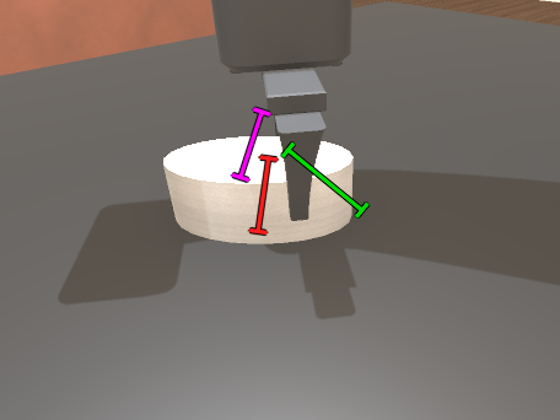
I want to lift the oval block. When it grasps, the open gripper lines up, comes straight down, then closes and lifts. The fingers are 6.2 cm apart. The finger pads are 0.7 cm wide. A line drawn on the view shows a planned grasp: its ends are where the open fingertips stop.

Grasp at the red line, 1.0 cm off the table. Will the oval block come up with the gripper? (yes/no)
yes
